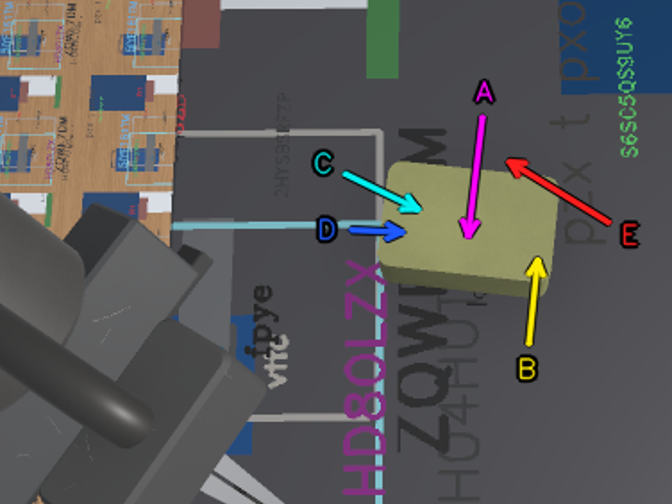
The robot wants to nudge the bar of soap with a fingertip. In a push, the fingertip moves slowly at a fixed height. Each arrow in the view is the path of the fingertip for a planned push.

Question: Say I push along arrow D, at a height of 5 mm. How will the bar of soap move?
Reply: It slides along with almost no turn.
